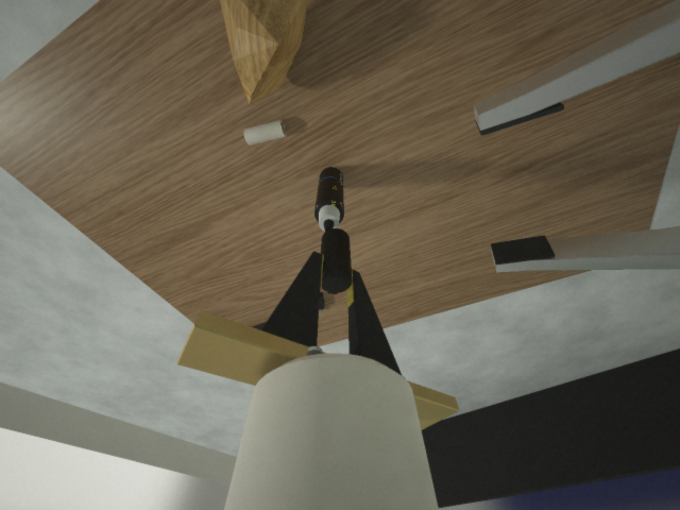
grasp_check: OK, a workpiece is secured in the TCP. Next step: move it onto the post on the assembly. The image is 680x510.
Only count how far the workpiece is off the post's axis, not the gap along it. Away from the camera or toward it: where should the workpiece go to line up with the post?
Toward it
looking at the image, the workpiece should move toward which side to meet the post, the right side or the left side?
the left side
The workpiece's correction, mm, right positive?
-5 mm
